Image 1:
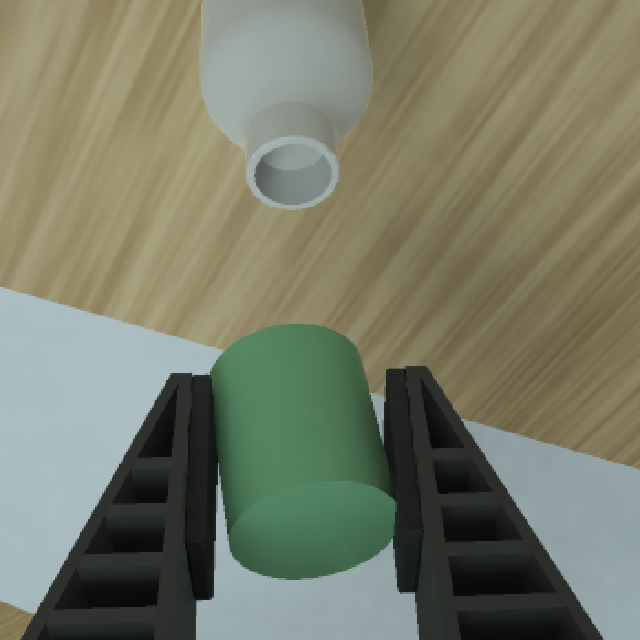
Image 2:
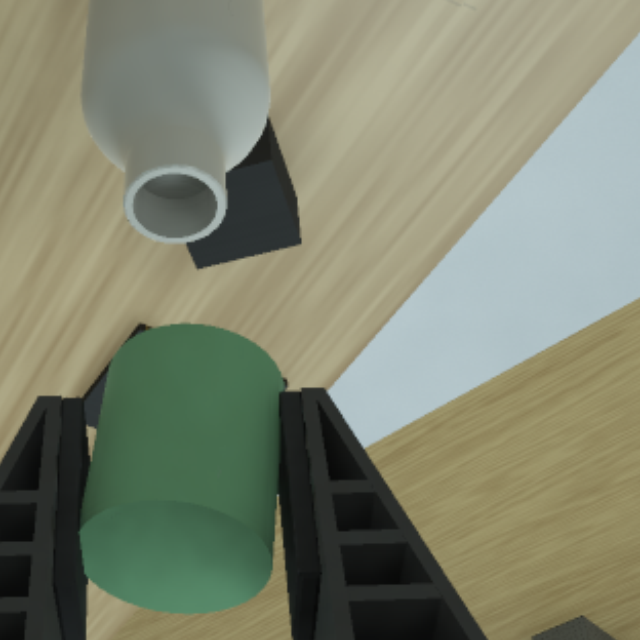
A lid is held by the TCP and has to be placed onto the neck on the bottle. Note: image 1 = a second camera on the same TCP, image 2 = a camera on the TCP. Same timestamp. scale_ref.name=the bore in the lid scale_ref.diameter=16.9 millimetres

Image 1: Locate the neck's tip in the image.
(293, 175)

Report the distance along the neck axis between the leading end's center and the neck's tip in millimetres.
37.8 mm

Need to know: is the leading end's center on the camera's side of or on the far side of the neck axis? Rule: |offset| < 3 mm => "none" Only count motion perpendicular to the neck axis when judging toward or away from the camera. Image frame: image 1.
far side

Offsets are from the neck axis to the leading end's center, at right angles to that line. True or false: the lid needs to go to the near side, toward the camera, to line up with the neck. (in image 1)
True

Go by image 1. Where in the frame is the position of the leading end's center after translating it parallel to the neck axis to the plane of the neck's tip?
(276, 196)

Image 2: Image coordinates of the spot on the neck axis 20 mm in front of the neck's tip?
(174, 304)

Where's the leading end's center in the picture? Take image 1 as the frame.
(285, 375)

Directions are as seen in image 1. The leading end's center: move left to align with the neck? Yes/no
no

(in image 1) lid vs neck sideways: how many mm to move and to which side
2.8 mm, right

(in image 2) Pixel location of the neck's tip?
(175, 206)

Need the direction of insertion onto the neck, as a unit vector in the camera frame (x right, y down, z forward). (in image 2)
[-0.01, -0.72, 0.69]

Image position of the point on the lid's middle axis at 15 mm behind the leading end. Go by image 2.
(183, 482)

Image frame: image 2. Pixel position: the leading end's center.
(196, 383)

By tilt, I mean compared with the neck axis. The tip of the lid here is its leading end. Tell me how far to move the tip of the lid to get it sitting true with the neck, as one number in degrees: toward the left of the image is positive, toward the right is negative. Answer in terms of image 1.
-6.0°

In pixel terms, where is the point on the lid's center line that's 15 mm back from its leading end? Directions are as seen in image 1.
(302, 463)

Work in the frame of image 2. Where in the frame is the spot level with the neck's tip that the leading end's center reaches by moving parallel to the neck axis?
(193, 183)
